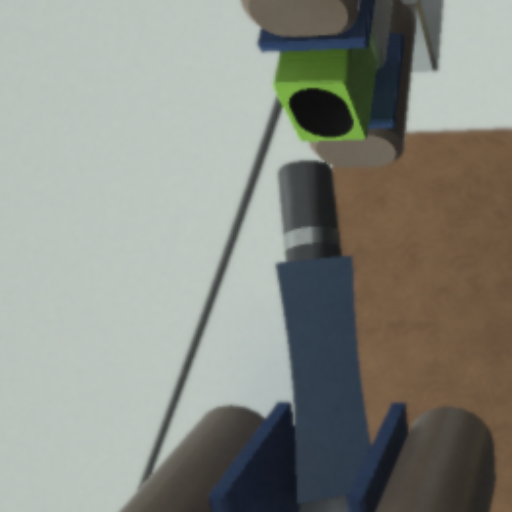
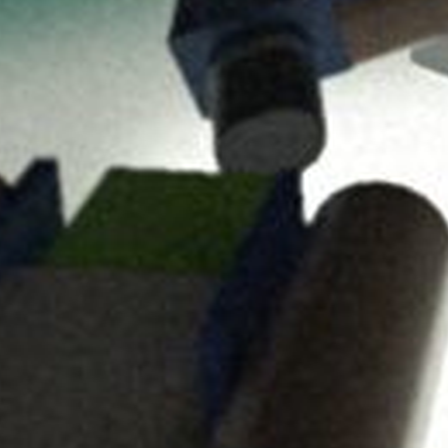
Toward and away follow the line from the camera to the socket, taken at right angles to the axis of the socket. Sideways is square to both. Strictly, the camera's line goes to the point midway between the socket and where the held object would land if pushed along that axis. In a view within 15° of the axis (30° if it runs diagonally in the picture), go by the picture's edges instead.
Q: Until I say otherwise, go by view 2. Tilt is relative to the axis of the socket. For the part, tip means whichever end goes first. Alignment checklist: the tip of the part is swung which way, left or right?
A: right

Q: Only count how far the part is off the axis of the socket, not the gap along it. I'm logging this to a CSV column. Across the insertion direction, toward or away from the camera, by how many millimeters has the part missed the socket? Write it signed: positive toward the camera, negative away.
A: 1.5

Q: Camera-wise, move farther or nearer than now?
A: Farther

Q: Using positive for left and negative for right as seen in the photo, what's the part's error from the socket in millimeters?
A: -2.5 mm

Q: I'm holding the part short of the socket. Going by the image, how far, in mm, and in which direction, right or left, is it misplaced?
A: 2.5 mm, right

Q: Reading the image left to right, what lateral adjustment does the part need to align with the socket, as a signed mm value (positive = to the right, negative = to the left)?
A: -2.5 mm
